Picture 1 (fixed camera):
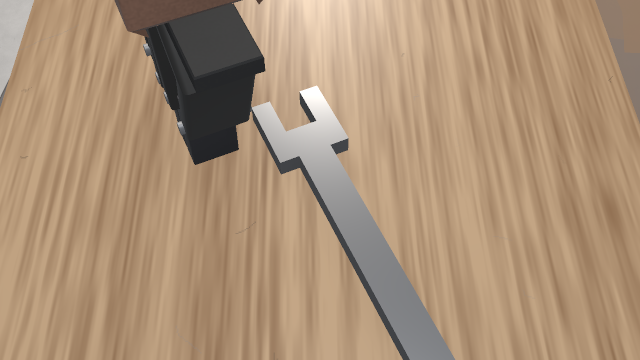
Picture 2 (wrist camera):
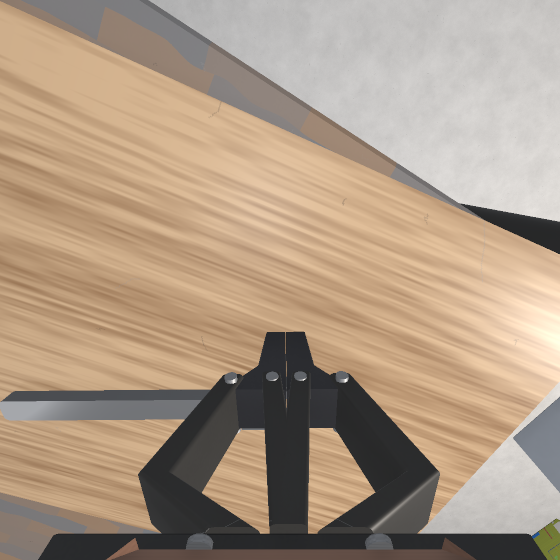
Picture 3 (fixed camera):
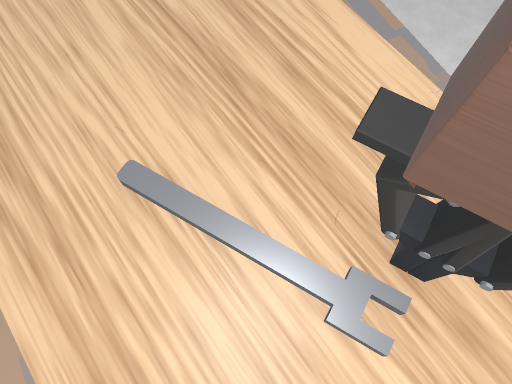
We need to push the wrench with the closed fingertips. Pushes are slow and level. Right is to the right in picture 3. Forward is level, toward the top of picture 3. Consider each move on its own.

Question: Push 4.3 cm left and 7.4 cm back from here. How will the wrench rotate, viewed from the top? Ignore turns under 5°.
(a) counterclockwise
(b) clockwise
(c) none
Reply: b

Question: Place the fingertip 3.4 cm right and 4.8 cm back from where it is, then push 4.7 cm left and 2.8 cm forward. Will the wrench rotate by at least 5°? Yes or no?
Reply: No

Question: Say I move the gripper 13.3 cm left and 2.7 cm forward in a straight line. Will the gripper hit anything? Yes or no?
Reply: Yes
